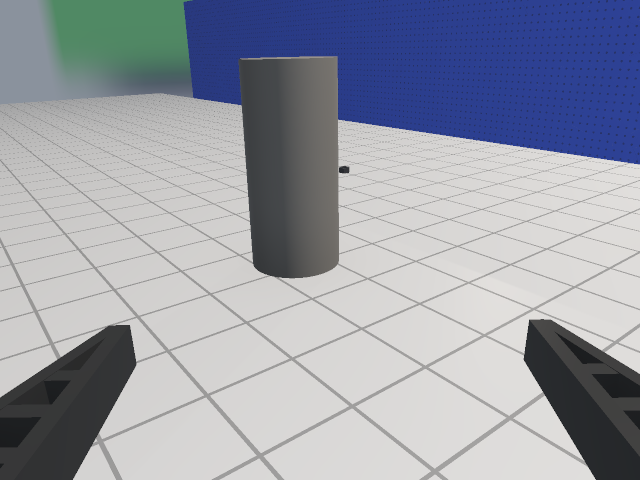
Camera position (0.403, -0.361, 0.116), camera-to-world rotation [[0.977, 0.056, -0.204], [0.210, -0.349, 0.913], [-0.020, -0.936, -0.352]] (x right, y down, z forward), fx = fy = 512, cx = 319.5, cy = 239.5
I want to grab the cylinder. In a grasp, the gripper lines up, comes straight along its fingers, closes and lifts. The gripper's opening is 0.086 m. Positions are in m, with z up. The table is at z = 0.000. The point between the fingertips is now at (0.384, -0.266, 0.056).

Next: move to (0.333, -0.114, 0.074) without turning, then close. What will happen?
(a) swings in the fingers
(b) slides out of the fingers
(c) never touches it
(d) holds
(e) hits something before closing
b
